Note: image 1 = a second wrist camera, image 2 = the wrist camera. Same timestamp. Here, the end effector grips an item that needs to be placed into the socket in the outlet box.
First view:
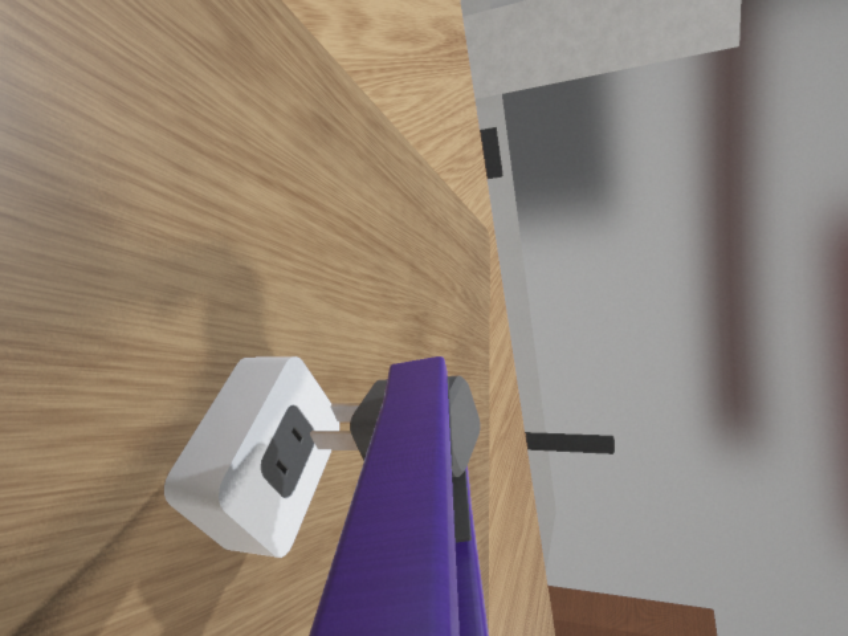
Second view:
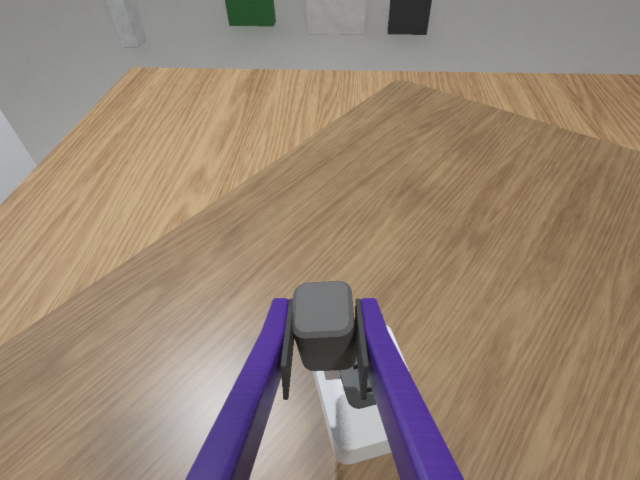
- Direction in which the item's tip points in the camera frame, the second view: [0.10, 0.66, 0.75]
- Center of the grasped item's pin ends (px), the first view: [324, 426]
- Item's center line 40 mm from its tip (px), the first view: [441, 425]
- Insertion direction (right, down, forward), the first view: [-0.93, 0.03, 0.37]
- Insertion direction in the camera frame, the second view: [0.02, 0.68, 0.73]

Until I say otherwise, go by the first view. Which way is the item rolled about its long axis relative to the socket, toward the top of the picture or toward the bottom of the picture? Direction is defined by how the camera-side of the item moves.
Up
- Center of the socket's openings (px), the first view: [290, 450]

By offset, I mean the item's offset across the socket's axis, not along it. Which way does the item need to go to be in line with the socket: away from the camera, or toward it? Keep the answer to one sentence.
It needs to go away from the camera.

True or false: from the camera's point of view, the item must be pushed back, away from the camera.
True

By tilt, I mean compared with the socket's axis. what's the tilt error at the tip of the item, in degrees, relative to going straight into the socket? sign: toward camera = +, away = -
-4°

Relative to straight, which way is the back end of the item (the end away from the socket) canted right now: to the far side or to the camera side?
Camera side
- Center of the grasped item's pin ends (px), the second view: [332, 364]
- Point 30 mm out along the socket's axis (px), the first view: [368, 455]
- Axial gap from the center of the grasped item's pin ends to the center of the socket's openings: 21.0 mm
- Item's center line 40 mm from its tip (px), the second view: [323, 315]
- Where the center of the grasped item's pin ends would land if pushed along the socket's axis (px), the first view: [268, 423]
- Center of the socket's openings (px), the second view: [364, 377]
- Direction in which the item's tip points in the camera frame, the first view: [-0.90, 0.09, 0.43]
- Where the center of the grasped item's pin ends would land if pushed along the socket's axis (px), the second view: [333, 385]

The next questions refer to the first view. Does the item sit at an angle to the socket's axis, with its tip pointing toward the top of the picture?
No

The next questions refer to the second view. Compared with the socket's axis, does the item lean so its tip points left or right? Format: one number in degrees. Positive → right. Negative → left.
4

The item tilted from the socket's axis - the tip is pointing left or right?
Right
